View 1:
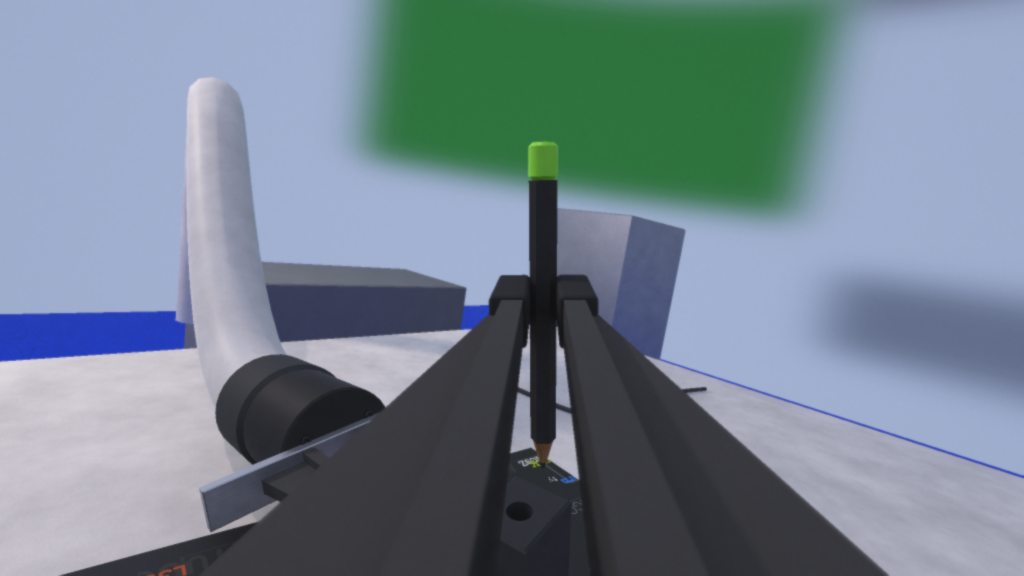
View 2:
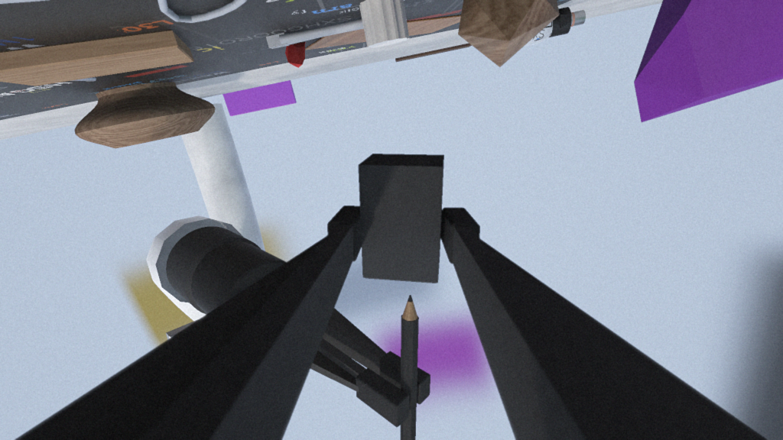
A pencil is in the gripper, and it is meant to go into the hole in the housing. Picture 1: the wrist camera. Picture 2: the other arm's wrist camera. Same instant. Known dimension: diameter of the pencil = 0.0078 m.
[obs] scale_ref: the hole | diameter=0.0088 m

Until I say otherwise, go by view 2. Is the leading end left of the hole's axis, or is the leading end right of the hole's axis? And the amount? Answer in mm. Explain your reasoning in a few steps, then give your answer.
Leading end at [410, 295], hole at [401, 266]
Gap along the axis ≈ 16.8 mm
Pushed straight in, it lands at [410, 259]
Its miss has a component of 9.5 px right
Scale that way ≈ 2.49 px/mm
Offset = 9.5 / 2.49 = 3.8 mm
=> Right, 3.8 mm
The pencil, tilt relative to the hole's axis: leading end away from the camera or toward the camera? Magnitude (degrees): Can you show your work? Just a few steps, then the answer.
Leading end at [410, 295]
50 mm back along its center line: [408, 388]
If it were straight, that would be at [409, 386]
The difference has a component of 2.5 px toward the camera
At about 1.67 px/mm, that's 2.5 / 1.67 = 1.5 mm
Its rear end leans asin(1.5 / 50) = 2° that way, so its leading end points away from the camera
=> Away, 2°
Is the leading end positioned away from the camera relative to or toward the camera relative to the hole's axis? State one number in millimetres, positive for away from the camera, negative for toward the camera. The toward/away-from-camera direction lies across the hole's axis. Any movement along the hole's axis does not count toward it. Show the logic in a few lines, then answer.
View 2: leading end at [410, 295], hole at [401, 266]
View 1: leading end at [543, 468], hole at [519, 511]
Let g be the gap along the axis, d the offset away from view 2's camera, and s the offset to the right in view 2
s ≈ 3.8 mm
In view 2 it looks 12.1 mm out along the axis: 0.89 g - 0.46 d + 0.01 s = 12.1
In view 1 it looks 7.1 mm across the axis (right is positive): 0.75 d + 0.66 s = 7.1
Solving: g = 16.7 mm, d = 6.1 mm
=> +6.1
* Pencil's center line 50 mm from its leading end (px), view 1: [543, 313]
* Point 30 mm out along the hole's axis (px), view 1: [520, 427]
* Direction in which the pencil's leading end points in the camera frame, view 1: [0.01, 0.98, 0.22]
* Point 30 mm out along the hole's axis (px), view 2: [401, 330]
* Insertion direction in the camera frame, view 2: [-0.01, -0.94, -0.34]
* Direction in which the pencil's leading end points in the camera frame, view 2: [0.00, -0.95, -0.31]
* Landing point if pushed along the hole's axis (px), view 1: [541, 514]
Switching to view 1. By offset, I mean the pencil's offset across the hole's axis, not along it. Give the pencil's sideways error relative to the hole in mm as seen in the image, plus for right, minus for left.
+7.2 mm
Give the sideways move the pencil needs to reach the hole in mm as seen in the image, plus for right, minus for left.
-7.2 mm
